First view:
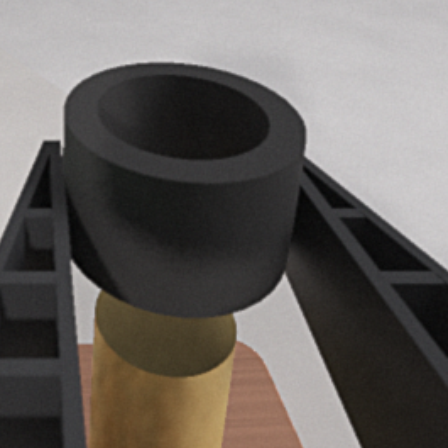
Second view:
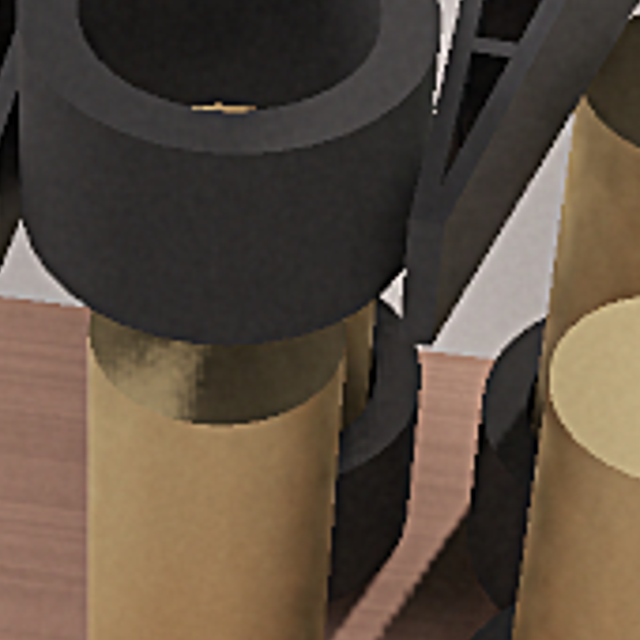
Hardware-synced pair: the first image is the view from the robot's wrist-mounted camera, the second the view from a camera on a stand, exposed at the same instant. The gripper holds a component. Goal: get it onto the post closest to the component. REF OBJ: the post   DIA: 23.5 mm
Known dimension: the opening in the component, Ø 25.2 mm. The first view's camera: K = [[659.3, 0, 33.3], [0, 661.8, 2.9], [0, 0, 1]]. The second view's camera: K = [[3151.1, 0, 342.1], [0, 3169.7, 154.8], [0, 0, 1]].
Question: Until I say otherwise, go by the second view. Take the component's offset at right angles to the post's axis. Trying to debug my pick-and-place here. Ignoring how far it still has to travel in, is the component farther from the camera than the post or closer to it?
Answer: Closer
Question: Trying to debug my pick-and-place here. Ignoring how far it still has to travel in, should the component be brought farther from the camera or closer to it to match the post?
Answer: Farther
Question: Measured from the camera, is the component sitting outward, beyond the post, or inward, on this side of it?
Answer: Inward
